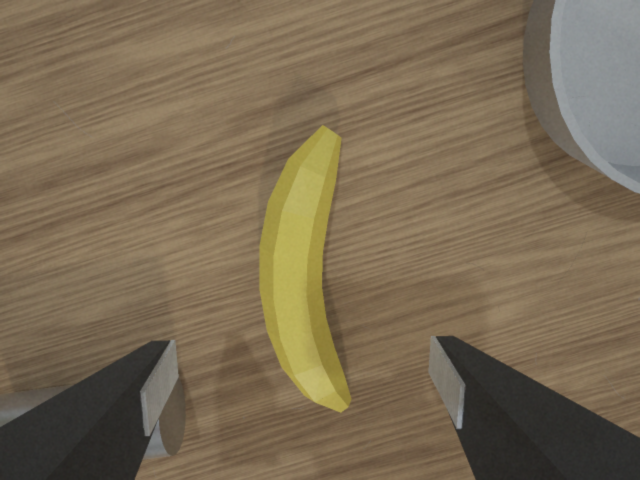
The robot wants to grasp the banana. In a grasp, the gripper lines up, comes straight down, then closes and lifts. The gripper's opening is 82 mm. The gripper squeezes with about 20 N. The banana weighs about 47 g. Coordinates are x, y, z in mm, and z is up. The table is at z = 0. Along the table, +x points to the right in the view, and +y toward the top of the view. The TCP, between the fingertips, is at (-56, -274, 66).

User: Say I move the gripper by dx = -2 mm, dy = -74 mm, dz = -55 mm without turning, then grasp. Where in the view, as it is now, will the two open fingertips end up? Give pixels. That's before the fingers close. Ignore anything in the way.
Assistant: (215, 440) and (384, 435)

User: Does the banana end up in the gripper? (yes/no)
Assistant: no
